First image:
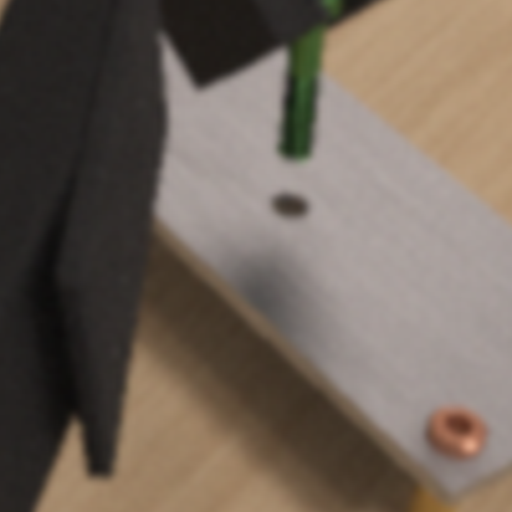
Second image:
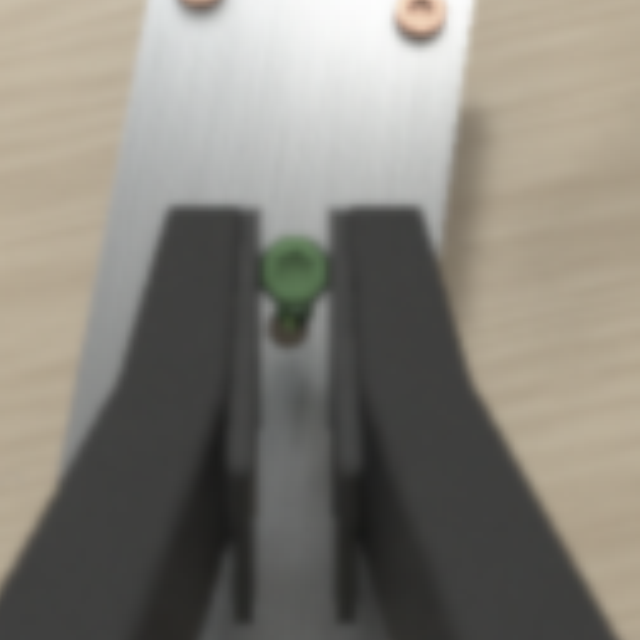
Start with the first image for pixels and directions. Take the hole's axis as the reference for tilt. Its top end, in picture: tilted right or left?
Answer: left
